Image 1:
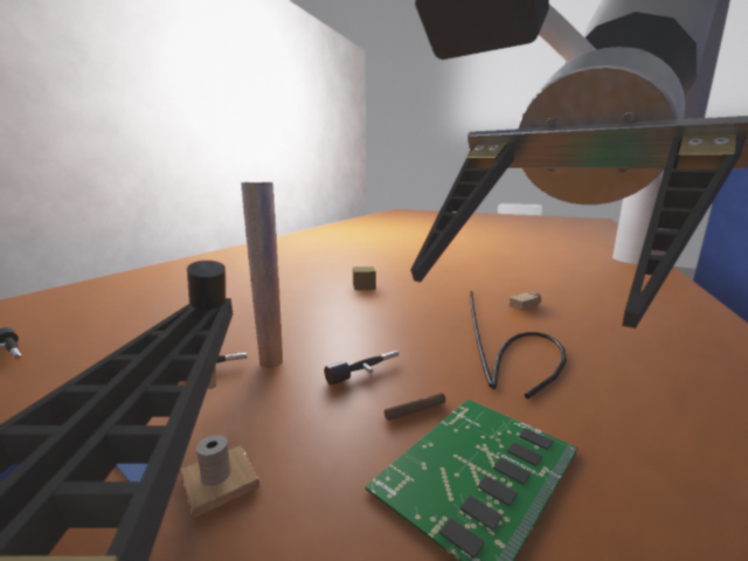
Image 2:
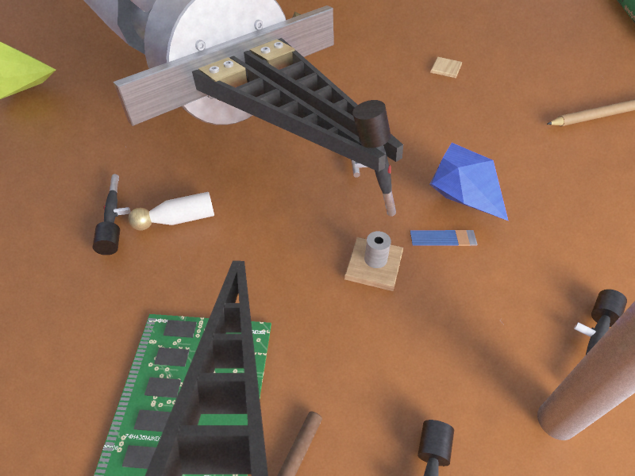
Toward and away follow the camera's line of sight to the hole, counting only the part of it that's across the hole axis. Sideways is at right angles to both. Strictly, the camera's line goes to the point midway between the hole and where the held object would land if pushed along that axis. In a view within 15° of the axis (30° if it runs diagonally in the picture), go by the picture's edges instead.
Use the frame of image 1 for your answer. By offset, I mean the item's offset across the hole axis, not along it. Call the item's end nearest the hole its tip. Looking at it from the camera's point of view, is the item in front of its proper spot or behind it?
behind

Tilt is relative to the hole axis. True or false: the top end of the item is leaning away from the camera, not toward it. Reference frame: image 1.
False

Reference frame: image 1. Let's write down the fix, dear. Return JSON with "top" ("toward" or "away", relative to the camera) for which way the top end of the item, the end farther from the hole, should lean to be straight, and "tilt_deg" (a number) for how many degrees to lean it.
{"top": "away", "tilt_deg": 16}

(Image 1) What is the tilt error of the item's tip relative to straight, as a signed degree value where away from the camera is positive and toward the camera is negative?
+16°

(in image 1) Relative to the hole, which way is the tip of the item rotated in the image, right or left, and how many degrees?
Left, 3 degrees

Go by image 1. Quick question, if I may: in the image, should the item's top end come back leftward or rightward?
It should come back 3° leftward.

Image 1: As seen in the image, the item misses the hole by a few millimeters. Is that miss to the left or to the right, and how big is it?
To the right, 2.6 mm

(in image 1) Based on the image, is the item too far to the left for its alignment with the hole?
No
